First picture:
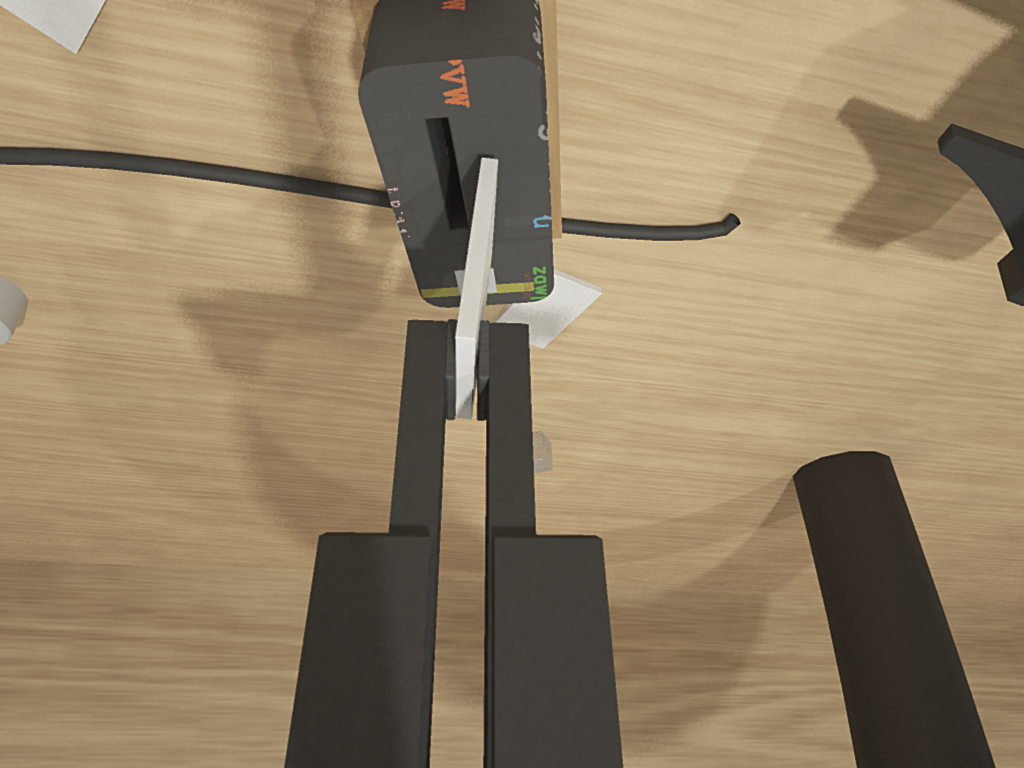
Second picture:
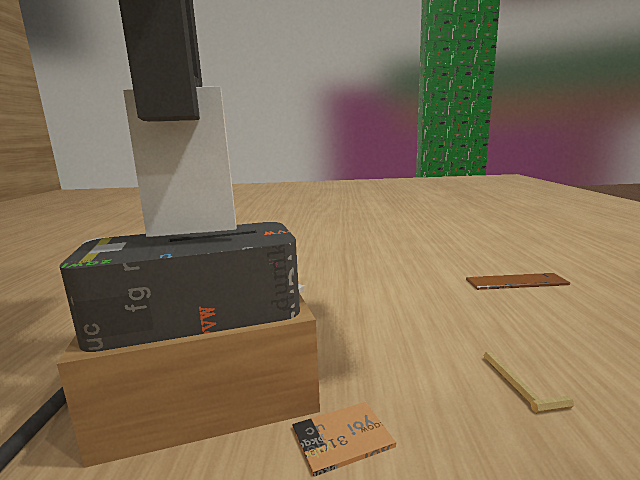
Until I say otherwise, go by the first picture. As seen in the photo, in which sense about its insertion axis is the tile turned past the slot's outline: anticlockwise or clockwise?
clockwise
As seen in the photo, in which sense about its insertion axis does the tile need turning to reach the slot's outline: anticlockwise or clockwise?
anticlockwise
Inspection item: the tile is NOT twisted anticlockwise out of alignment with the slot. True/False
True
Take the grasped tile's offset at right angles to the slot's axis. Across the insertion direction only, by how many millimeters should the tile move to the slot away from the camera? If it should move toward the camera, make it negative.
-5.8 mm
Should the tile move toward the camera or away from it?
toward
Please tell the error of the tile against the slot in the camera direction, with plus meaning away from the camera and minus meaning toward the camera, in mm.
+5.8 mm
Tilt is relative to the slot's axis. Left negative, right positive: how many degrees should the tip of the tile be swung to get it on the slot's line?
-5°
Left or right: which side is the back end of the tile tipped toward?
Left
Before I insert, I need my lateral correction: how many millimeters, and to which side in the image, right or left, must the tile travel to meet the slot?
9.6 mm, left
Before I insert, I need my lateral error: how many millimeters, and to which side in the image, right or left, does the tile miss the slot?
9.6 mm, right
